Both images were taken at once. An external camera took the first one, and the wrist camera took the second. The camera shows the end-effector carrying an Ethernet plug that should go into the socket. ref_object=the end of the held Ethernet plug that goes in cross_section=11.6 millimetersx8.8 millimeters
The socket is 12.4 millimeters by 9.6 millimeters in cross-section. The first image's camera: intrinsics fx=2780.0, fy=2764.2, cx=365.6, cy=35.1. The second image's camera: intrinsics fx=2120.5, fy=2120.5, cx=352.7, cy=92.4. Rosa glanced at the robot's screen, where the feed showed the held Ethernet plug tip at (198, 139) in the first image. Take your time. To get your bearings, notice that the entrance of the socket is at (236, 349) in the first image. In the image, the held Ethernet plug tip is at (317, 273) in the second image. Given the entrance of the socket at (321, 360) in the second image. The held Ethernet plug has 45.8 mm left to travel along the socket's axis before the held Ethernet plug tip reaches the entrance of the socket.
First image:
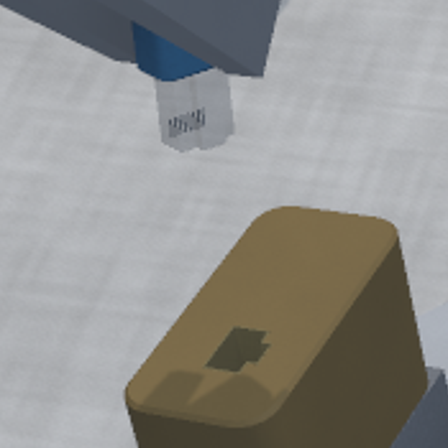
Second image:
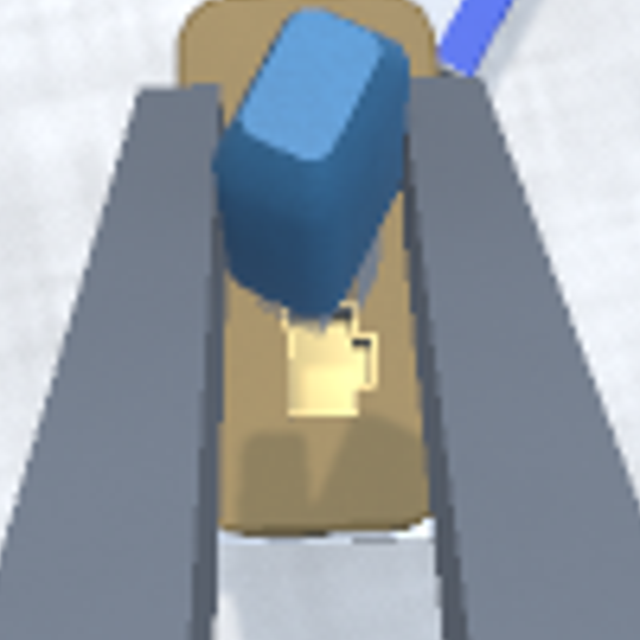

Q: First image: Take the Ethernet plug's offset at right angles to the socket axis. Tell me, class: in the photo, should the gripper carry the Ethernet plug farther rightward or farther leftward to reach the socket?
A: It should carry it farther leftward.
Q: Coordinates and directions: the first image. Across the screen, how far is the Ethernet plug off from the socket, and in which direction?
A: 2.6 mm to the right
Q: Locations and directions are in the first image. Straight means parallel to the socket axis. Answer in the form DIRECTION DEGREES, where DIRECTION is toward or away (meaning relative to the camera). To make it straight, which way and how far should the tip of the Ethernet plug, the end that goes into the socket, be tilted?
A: away 9
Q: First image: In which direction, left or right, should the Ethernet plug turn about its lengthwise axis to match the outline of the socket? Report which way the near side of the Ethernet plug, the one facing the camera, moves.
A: Right
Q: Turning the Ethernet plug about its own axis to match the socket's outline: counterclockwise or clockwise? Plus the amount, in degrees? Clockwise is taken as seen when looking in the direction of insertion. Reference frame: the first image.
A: Counterclockwise, 27 degrees
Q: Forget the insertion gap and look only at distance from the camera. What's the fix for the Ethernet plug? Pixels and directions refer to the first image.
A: Move it toward the camera.
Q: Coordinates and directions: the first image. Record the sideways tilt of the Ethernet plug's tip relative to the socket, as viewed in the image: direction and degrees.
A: Left, 7°
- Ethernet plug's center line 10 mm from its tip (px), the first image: (192, 88)
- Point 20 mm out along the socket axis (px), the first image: (215, 265)
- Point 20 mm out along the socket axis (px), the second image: (320, 343)
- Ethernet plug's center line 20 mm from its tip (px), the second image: (314, 201)
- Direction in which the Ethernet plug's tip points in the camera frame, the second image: [-0.01, 0.40, 0.92]
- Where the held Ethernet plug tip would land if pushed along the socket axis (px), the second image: (321, 324)
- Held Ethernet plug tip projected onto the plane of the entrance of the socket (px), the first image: (246, 335)
